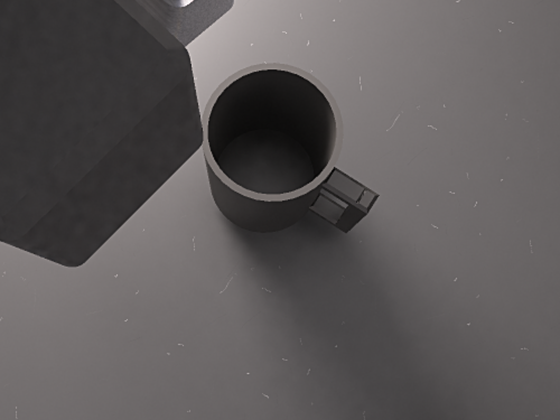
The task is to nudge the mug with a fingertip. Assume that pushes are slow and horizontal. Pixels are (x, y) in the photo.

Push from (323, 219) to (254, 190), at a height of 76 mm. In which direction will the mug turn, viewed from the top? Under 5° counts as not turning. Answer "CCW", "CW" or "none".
CW

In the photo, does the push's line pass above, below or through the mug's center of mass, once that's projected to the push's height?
Below it

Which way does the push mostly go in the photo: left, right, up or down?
left
